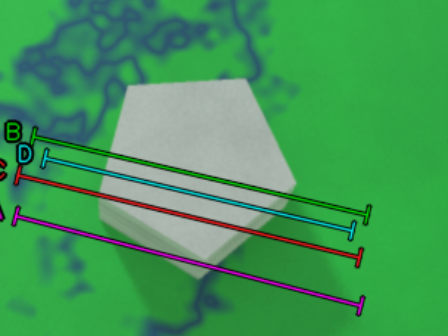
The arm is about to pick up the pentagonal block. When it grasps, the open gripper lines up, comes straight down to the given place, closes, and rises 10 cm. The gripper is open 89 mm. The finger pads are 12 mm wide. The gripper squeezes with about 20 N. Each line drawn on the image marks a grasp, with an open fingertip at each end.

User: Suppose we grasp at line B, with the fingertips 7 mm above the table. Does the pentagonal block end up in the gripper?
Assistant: Yes.
